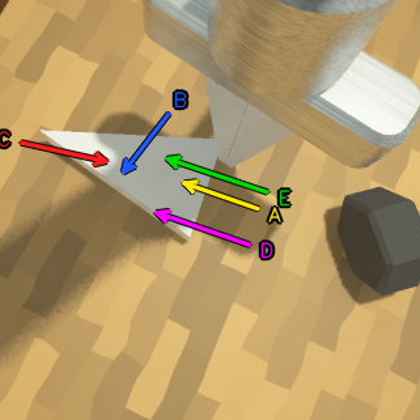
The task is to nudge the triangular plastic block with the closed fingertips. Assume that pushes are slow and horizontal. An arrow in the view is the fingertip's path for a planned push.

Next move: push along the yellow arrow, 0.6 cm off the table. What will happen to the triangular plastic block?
It slides along with almost no turn.

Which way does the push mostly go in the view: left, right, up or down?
left

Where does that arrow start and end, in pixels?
From (257, 208) to (184, 183)
